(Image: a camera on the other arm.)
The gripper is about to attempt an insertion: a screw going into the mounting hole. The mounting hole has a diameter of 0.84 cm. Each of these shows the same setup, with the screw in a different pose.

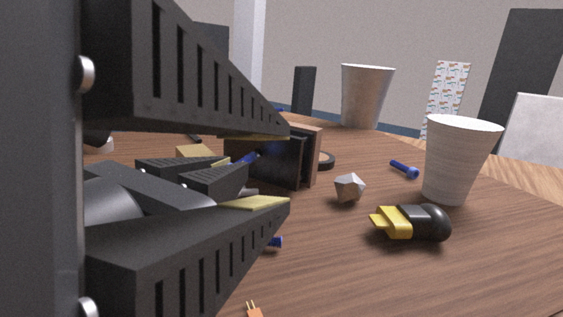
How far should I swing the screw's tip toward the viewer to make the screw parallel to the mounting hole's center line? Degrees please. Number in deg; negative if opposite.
-5
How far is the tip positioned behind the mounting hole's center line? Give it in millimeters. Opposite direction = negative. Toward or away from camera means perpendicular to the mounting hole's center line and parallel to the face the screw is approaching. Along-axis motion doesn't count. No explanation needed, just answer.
1.5
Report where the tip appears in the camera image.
(253, 155)
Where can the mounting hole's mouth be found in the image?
(258, 153)
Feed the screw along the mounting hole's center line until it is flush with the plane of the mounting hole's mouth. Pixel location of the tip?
(257, 154)

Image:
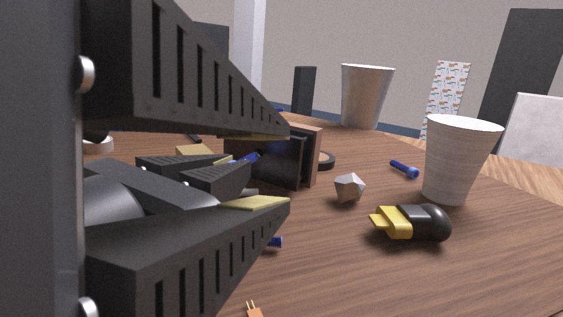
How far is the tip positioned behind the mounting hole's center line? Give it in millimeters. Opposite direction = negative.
-1.4
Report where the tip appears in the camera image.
(255, 156)
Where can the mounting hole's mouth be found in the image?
(258, 153)
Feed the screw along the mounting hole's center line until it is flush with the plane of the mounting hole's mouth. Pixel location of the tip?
(260, 153)

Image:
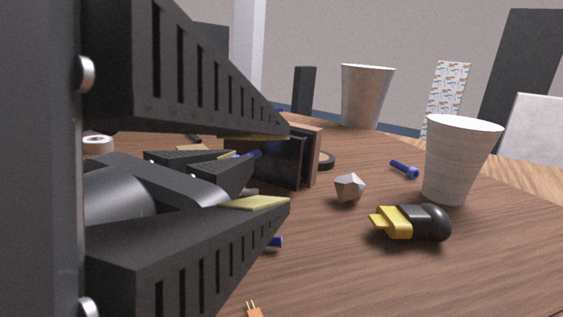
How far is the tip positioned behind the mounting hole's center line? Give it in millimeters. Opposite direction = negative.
0.0
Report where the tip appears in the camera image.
(258, 153)
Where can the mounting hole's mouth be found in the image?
(258, 153)
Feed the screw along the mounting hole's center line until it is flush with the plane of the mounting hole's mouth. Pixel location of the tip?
(258, 153)

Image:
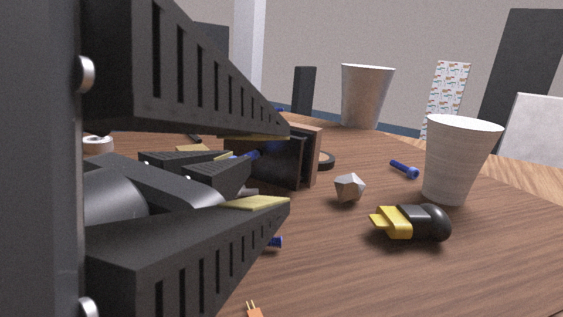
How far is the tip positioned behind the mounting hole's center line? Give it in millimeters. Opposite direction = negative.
-0.1
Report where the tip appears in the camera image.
(256, 154)
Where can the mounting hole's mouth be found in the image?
(258, 153)
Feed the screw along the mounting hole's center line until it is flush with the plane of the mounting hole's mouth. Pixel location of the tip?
(258, 153)

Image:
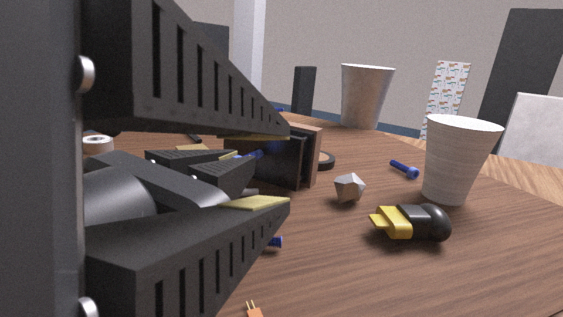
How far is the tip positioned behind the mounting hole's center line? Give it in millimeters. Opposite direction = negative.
-1.3
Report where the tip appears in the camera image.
(259, 153)
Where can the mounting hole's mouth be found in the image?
(258, 153)
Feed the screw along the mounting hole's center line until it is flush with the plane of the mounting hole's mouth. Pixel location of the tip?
(260, 153)

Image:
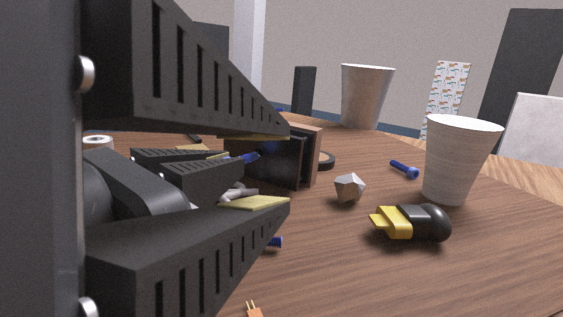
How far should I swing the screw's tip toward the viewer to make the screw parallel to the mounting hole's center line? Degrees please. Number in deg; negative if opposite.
-9
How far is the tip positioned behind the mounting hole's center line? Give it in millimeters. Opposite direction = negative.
0.9
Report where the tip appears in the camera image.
(255, 156)
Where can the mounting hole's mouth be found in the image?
(258, 153)
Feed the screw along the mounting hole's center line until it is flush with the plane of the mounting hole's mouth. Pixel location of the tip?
(258, 154)
